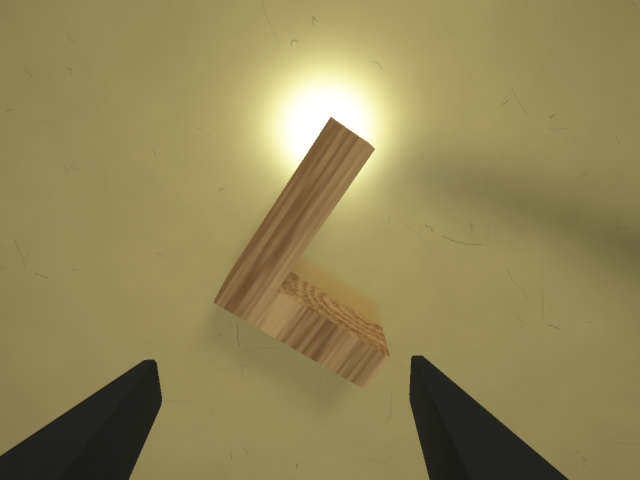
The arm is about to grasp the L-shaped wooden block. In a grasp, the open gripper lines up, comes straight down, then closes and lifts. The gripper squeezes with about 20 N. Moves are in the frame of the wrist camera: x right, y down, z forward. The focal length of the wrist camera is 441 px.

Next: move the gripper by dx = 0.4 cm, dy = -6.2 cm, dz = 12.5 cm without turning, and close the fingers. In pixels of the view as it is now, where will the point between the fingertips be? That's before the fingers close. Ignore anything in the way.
[311, 185]

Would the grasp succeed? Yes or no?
Yes

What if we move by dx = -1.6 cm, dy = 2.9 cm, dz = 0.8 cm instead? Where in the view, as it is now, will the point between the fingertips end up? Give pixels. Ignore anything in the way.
[224, 479]

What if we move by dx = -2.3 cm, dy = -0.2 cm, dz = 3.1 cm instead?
[219, 340]

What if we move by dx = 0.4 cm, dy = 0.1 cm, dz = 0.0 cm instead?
[299, 381]
